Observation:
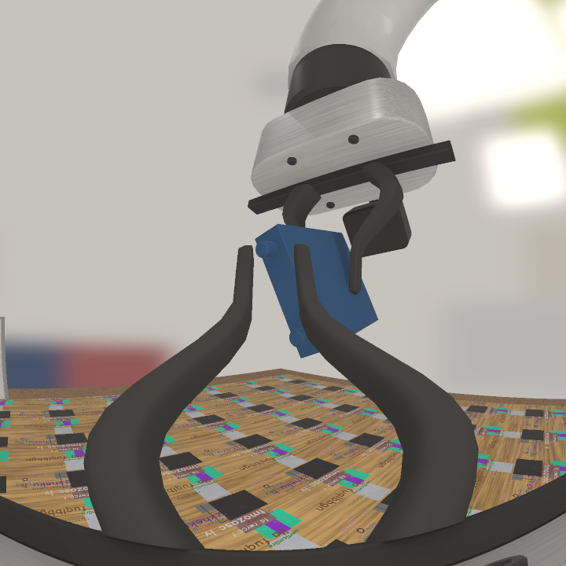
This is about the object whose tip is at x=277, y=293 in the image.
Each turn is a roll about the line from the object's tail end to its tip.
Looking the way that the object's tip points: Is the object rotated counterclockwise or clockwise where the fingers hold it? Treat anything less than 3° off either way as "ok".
clockwise
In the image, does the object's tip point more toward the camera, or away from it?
toward
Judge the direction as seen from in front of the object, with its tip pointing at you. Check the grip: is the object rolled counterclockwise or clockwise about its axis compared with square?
counterclockwise
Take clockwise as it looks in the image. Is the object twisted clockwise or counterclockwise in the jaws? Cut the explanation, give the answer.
counterclockwise
